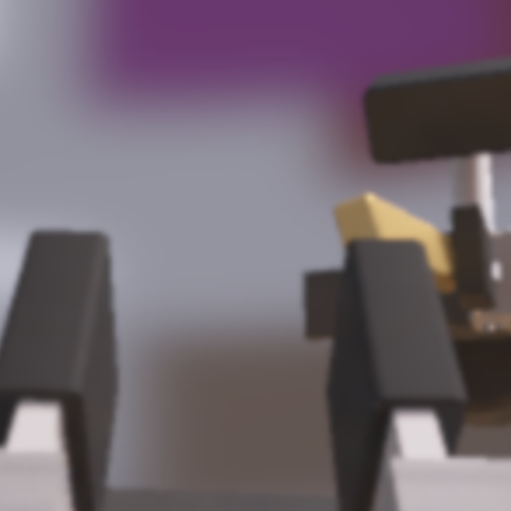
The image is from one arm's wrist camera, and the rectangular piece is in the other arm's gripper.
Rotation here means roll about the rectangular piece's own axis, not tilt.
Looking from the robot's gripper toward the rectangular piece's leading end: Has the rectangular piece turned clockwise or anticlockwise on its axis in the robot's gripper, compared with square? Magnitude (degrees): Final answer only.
12 degrees clockwise

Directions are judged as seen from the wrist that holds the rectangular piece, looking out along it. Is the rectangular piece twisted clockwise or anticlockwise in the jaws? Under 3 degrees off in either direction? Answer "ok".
clockwise

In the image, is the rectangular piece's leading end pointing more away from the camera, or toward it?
toward
